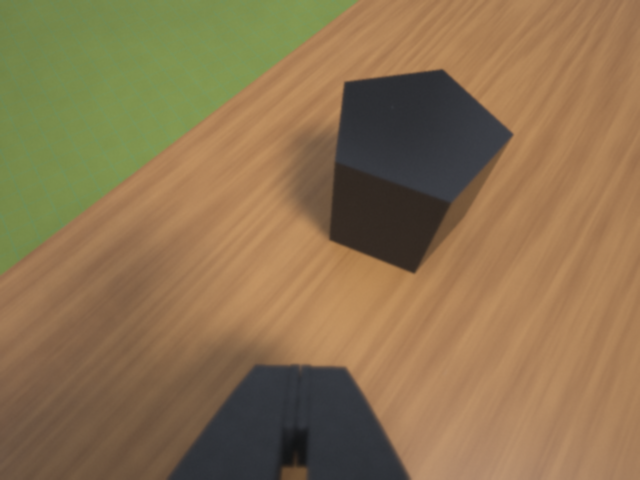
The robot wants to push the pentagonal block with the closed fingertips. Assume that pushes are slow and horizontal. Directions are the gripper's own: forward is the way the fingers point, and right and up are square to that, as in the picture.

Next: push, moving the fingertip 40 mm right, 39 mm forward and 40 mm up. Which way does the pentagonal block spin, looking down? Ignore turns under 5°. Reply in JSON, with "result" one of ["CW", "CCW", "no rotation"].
{"result": "CCW"}
